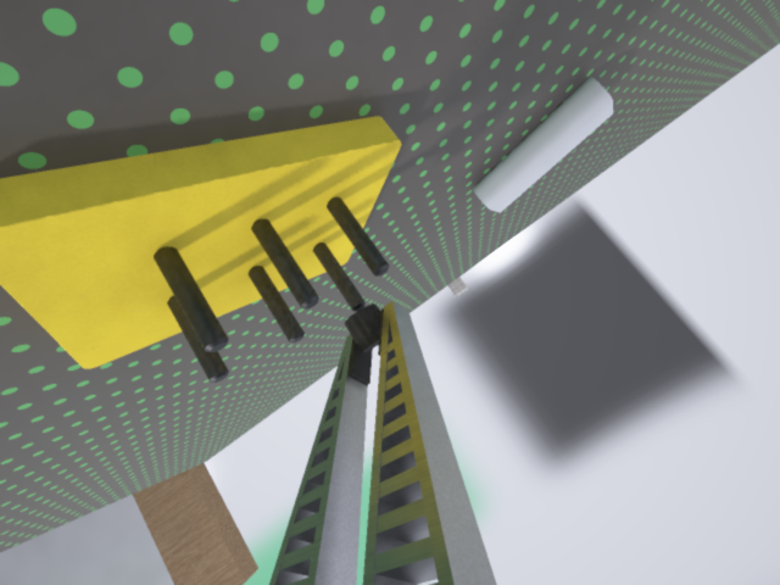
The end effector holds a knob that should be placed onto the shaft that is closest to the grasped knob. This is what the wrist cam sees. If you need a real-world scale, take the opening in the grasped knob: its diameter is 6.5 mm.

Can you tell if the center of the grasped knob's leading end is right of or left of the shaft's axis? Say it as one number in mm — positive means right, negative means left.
-1

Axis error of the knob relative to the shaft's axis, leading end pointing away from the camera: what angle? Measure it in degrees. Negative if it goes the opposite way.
-1.7

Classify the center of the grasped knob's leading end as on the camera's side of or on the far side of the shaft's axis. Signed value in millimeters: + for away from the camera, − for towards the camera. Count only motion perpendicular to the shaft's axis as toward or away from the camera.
-1

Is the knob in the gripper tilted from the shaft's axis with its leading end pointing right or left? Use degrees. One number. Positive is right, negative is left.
+2.3

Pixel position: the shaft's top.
[360, 308]

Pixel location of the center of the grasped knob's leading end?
[360, 313]

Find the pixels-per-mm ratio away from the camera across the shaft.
0.6

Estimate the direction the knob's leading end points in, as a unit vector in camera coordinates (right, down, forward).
[-0.53, -0.83, 0.18]

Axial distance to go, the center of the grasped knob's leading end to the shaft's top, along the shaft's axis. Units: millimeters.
2 mm

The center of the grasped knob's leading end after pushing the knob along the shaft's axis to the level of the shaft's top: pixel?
[357, 309]
